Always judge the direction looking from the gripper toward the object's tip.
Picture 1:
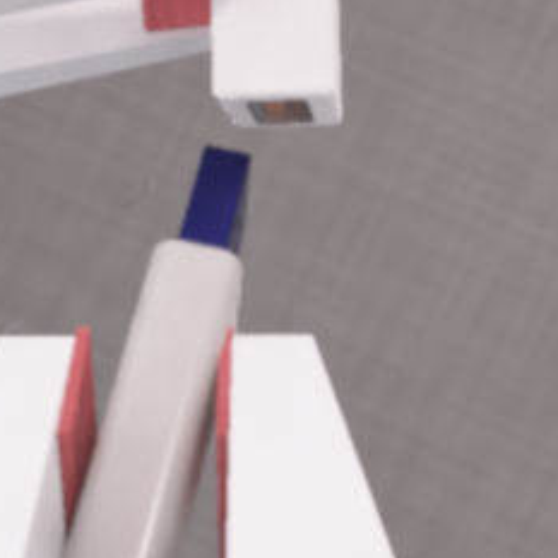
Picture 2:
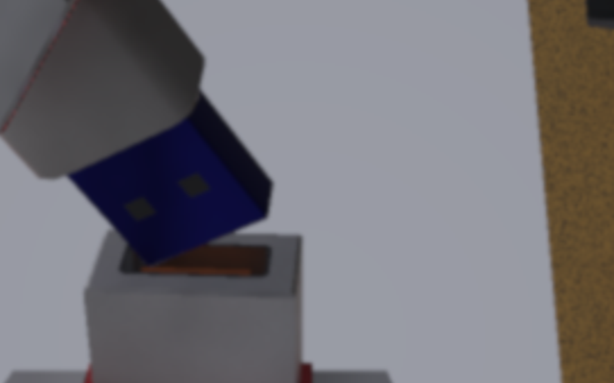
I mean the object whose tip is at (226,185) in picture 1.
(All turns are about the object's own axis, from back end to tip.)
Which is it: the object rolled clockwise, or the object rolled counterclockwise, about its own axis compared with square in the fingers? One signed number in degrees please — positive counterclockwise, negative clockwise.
-3.1
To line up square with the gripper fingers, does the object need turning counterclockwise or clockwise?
Counterclockwise
